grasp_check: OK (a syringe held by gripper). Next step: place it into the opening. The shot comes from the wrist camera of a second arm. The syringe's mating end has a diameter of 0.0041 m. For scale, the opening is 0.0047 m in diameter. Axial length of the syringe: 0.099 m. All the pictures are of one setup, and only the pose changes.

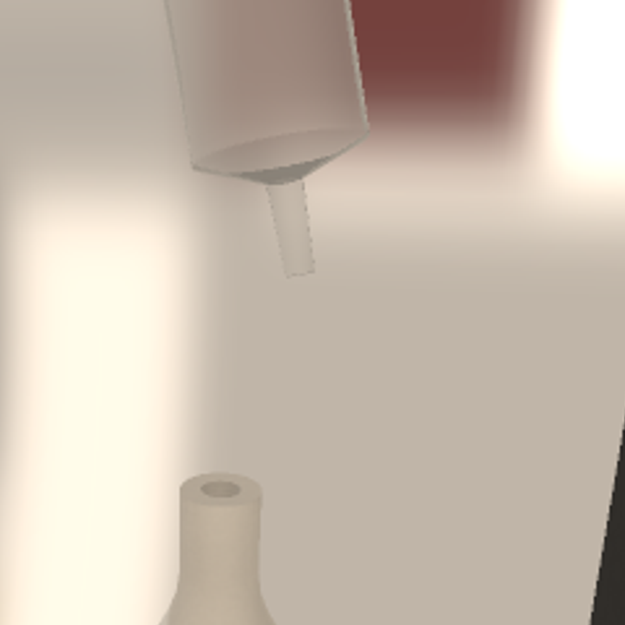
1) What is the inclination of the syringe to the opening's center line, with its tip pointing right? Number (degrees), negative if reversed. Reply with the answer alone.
12
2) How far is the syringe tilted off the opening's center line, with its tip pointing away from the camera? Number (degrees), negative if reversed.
-14
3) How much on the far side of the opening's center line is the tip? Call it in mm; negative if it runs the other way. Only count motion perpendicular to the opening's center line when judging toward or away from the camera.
0.4
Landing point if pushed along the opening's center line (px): [288, 490]
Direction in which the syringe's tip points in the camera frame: [0.17, 0.98, 0.12]

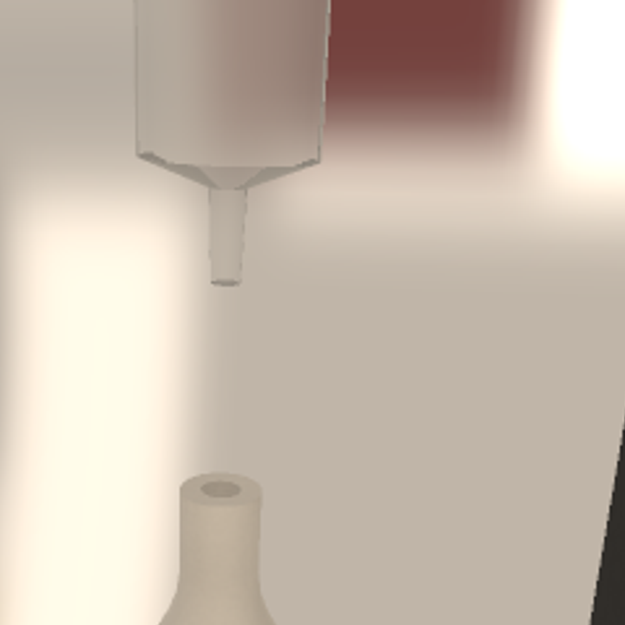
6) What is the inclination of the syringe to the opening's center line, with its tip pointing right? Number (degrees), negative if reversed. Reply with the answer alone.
0
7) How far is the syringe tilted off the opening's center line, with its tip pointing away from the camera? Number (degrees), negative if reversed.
0
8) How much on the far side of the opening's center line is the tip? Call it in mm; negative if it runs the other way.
0.0
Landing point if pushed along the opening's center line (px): [221, 489]
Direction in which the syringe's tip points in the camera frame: [-0.03, 0.93, 0.36]
